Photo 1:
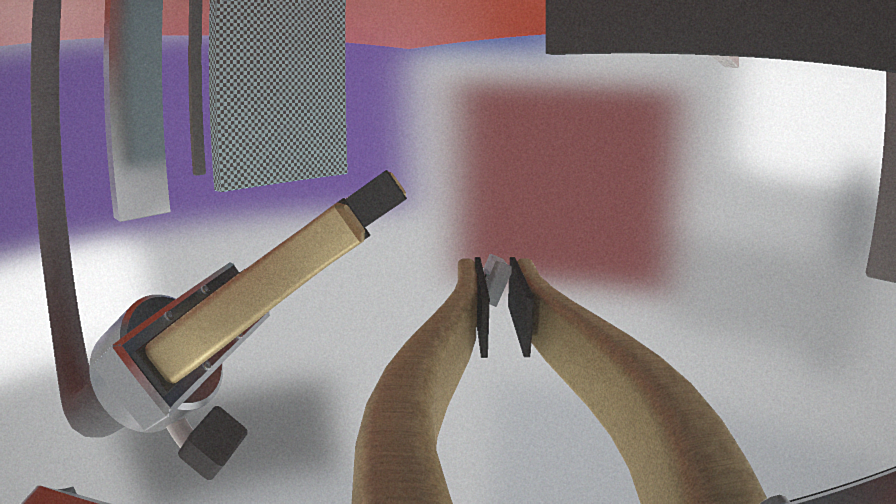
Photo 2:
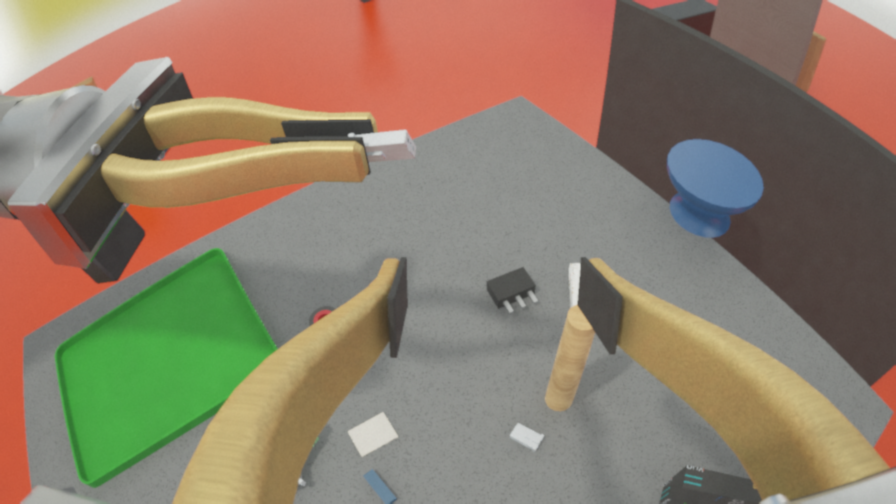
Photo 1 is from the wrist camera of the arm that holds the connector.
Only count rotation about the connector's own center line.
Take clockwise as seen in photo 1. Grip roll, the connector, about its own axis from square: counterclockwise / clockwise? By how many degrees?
23° clockwise
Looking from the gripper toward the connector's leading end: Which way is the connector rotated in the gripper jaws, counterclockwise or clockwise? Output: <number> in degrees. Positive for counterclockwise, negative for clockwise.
-23
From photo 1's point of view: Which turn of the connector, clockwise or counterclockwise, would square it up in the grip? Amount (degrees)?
23° counterclockwise
